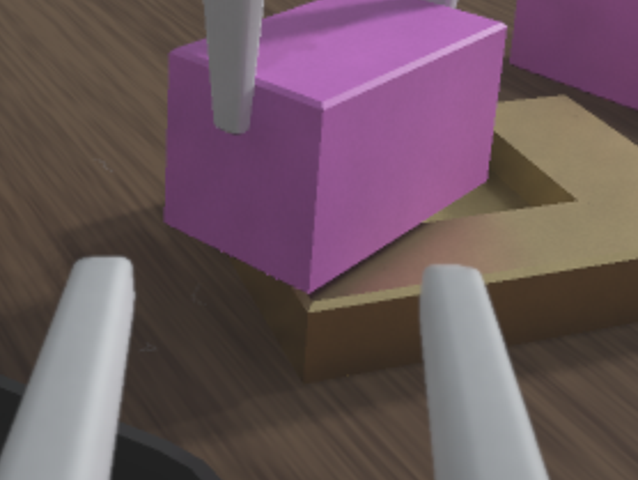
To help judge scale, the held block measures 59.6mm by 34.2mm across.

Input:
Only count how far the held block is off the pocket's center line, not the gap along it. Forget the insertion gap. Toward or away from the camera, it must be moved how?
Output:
Away from the camera

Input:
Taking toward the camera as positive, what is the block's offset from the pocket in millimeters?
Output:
19.0 mm

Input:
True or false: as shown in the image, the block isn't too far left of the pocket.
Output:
False

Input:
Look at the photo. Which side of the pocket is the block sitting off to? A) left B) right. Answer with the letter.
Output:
A

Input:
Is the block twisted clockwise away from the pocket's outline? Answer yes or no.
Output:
No
